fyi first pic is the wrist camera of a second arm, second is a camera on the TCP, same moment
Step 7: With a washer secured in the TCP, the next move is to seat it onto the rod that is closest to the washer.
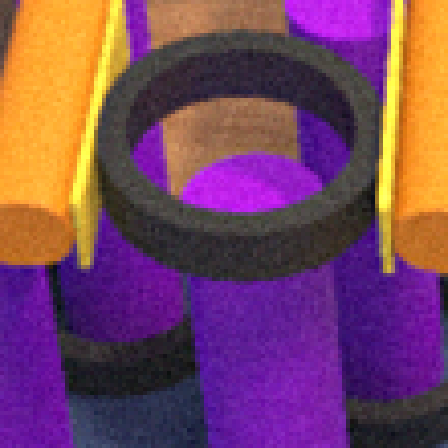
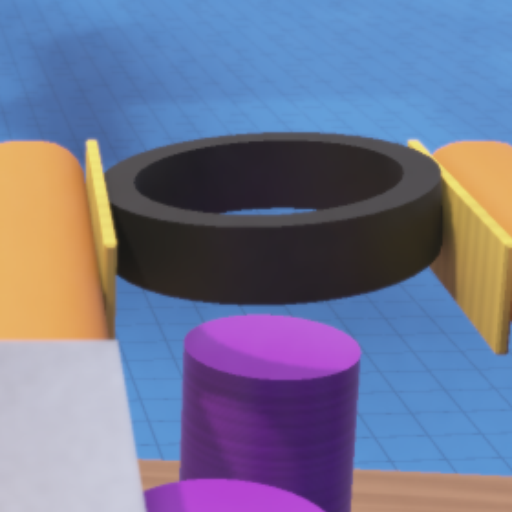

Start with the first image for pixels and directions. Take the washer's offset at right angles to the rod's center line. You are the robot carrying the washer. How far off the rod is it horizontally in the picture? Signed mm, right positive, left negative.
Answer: -1 mm
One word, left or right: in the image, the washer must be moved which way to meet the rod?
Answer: right
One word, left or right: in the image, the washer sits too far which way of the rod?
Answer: left
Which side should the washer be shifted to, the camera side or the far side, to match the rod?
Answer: The far side, 4 mm.
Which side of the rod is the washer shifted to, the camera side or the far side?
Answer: The camera side, 4 mm.
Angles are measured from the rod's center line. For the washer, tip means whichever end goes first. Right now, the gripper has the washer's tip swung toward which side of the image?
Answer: Left
